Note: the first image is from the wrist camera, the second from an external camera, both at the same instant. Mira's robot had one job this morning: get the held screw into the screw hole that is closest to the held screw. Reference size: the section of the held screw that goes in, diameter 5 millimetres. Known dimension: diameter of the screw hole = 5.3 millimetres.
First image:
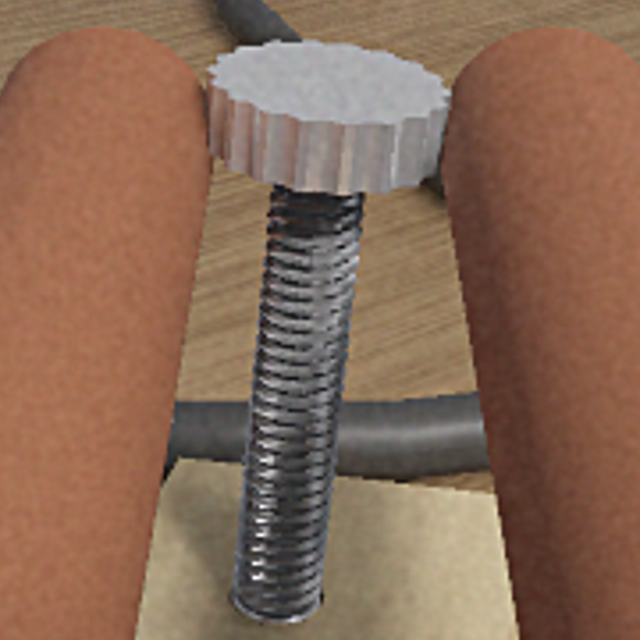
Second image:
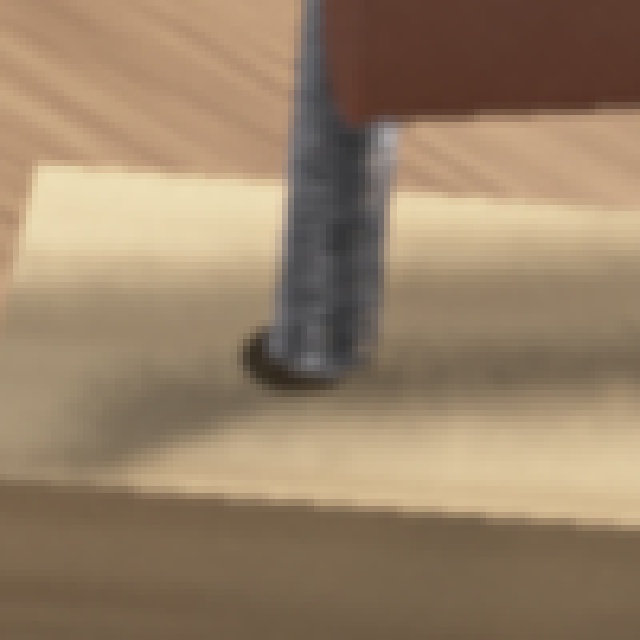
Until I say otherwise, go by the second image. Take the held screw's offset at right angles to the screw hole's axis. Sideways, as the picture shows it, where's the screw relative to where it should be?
Too far right

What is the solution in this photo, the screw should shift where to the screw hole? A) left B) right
A

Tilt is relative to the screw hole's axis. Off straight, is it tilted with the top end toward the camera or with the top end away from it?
Top away

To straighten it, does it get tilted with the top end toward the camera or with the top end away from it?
Top toward

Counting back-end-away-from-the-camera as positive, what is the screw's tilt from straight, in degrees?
6 degrees
